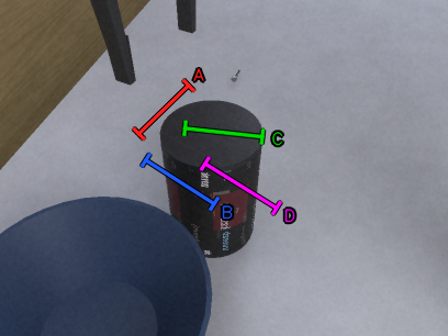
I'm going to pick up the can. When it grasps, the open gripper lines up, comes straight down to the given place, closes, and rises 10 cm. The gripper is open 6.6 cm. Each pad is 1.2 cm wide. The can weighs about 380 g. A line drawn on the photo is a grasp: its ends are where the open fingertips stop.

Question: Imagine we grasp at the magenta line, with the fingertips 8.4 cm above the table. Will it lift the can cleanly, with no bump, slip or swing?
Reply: No.
